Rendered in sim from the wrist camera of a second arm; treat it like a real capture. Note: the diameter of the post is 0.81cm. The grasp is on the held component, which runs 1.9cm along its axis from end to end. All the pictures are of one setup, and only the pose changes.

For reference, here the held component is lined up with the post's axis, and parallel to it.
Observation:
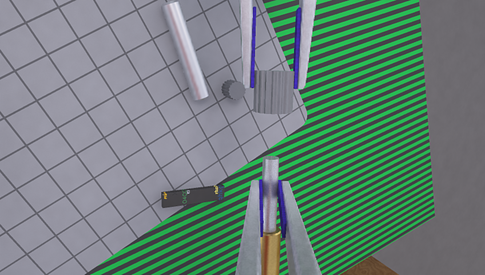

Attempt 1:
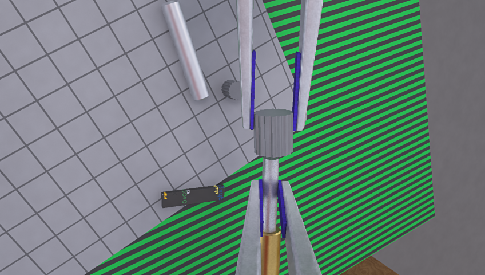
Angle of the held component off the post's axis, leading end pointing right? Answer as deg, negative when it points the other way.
+2.8
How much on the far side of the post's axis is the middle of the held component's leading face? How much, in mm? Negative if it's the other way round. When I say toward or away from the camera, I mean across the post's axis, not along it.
-1
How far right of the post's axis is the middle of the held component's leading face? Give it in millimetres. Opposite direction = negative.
+1
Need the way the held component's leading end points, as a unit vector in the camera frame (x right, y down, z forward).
[0.03, 0.96, 0.27]

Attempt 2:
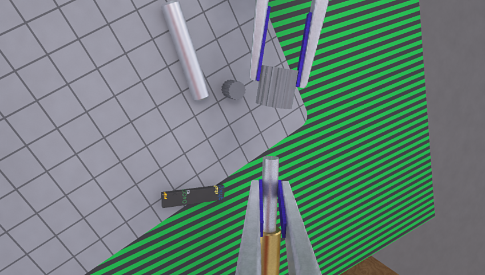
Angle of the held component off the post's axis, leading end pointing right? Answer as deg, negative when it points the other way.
-7.2
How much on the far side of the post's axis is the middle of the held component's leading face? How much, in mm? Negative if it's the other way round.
+13
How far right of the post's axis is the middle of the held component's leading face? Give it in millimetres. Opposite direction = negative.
0
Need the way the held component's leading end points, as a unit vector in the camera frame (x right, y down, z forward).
[-0.15, 0.97, 0.20]

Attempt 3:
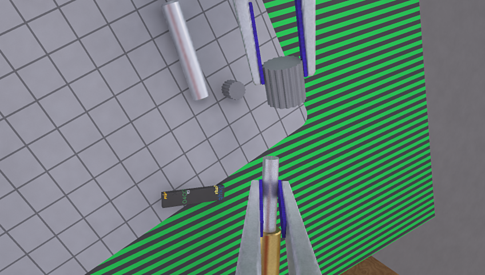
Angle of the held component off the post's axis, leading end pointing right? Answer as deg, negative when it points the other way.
+9.3
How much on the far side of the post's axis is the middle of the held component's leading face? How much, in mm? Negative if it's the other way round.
+5
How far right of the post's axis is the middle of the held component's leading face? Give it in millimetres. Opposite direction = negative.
+7
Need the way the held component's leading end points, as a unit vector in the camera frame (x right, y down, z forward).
[0.17, 0.85, 0.49]

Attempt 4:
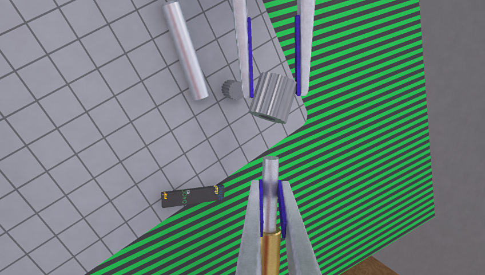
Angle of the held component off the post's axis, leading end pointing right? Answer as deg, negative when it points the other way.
-15.0
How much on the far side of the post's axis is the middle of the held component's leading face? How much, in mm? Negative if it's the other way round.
-3
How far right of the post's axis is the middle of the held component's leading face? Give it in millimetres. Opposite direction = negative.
-3
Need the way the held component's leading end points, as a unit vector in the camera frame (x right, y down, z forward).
[-0.30, 0.95, -0.07]

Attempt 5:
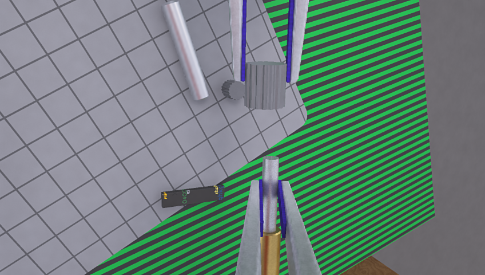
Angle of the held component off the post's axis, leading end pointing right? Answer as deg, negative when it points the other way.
-0.1
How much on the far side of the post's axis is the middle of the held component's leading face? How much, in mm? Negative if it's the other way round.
-6
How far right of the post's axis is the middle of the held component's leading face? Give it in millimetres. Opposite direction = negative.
-4
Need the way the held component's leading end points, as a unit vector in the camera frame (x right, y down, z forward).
[-0.02, 0.96, 0.29]

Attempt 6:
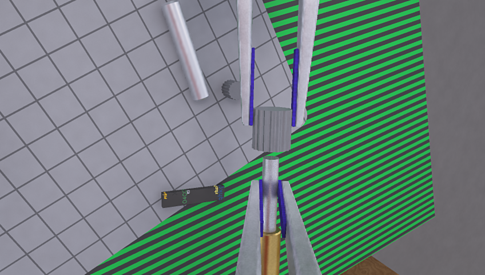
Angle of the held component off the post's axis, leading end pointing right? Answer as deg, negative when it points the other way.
0.0
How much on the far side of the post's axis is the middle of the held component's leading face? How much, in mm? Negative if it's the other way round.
0
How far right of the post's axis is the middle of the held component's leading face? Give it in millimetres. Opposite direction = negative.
0
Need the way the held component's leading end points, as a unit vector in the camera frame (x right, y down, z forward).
[-0.02, 0.98, 0.20]
